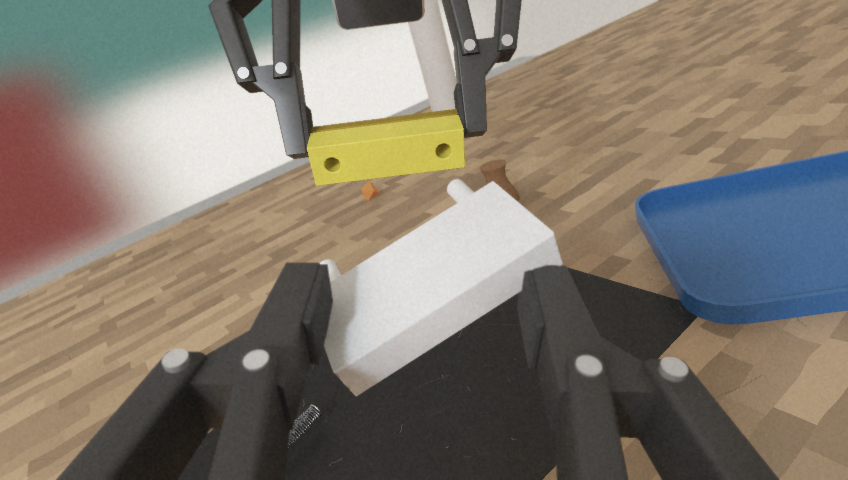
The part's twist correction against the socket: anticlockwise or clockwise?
The twist correction is clockwise.

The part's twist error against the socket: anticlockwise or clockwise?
The twist error is anticlockwise.

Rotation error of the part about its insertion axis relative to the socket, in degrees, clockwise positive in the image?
-18

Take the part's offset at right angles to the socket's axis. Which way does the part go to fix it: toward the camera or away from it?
Away from the camera, 6 mm.

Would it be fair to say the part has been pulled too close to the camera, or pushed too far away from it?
pulled

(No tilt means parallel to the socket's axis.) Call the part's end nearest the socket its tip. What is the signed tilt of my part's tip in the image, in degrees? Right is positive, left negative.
-18°

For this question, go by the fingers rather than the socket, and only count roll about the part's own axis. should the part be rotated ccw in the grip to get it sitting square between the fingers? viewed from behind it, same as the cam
no

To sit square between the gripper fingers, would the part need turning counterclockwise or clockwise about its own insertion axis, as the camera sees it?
Clockwise

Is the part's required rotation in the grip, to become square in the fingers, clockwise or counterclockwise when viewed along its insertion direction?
Clockwise
